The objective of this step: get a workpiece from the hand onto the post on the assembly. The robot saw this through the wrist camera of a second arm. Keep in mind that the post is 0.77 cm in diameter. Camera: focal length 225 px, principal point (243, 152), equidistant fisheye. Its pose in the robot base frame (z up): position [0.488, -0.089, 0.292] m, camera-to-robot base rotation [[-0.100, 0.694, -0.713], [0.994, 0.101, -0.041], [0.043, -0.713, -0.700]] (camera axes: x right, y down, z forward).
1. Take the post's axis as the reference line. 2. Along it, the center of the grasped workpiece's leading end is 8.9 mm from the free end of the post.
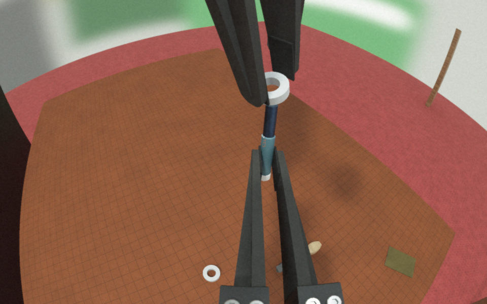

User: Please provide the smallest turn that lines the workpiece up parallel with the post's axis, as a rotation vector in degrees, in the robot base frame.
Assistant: [-11, -30, -3]
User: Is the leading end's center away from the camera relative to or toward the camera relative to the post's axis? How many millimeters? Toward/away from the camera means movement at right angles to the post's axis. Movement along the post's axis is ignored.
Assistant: toward, 2 mm
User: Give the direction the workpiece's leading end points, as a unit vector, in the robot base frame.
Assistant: [-0.31, 0.20, -0.93]
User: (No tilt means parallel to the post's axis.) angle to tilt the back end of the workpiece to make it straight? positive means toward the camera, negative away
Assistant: -31°
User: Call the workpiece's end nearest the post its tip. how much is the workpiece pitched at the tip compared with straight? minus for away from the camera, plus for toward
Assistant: -31°
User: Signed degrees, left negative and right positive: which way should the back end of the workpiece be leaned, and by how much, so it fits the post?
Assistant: +9°
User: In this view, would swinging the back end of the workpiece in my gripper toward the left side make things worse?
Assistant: Yes
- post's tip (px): (271, 104)
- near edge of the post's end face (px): (271, 107)
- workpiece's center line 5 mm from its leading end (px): (270, 85)
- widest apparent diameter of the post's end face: 13 px
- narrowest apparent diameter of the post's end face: 4 px
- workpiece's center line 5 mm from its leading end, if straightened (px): (271, 83)
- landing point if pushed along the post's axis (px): (269, 105)
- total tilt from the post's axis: 32°
